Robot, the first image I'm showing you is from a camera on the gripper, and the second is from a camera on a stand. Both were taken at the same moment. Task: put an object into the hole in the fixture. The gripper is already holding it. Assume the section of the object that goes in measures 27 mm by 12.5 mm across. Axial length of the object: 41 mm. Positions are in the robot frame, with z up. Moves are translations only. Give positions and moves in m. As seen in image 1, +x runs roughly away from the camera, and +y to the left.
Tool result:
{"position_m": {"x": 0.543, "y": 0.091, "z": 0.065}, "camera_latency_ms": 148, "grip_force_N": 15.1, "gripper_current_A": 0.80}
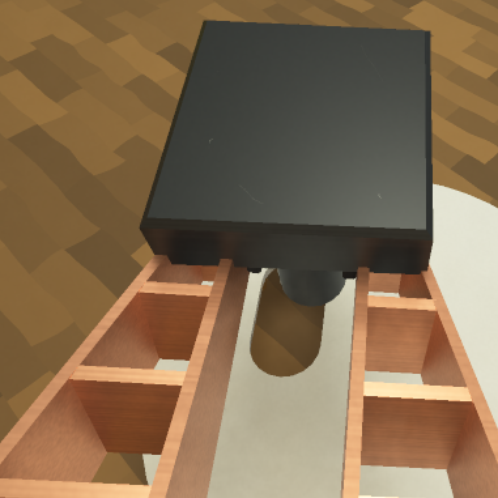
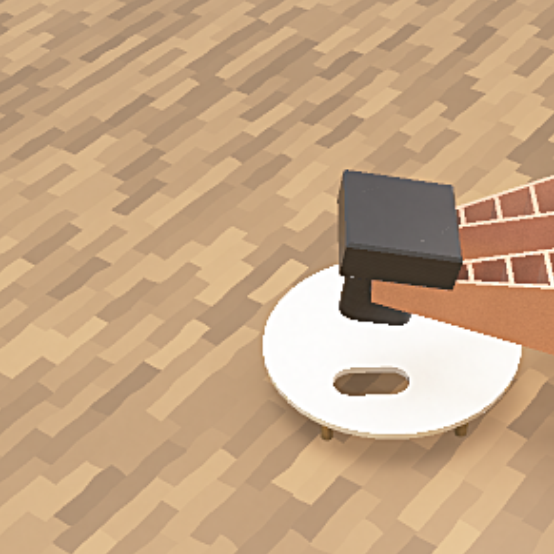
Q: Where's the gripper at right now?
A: {"x": 0.543, "y": 0.091, "z": 0.065}
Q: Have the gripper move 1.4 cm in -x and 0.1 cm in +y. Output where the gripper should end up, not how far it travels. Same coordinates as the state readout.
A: {"x": 0.529, "y": 0.092, "z": 0.065}
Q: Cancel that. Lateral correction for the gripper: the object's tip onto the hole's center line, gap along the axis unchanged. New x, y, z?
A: {"x": 0.544, "y": 0.097, "z": 0.065}
